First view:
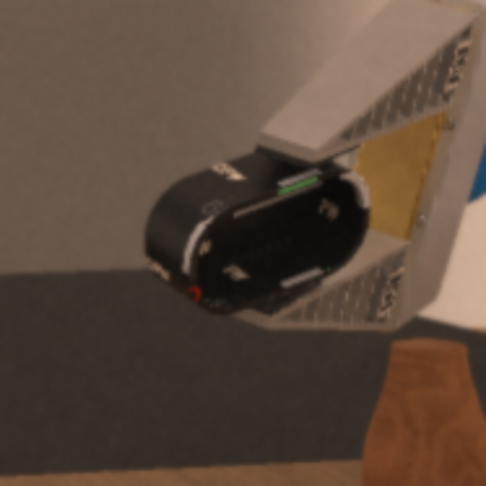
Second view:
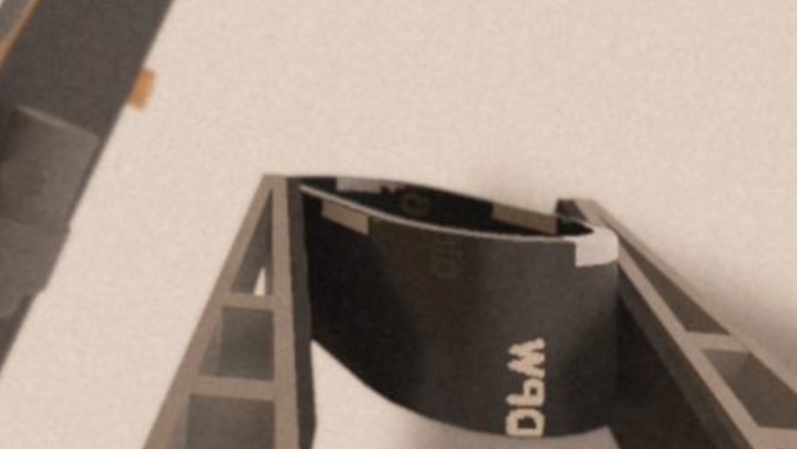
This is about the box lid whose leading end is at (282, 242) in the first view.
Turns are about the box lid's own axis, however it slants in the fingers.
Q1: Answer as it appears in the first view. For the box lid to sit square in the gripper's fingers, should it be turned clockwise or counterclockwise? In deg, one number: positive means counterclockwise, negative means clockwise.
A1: -20
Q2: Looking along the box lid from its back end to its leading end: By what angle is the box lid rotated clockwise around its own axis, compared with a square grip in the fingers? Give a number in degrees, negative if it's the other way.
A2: 20
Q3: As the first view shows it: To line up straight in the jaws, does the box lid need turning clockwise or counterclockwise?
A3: clockwise
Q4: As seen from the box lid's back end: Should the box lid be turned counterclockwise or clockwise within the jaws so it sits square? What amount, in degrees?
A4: counterclockwise, 20 degrees
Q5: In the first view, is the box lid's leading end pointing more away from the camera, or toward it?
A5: toward
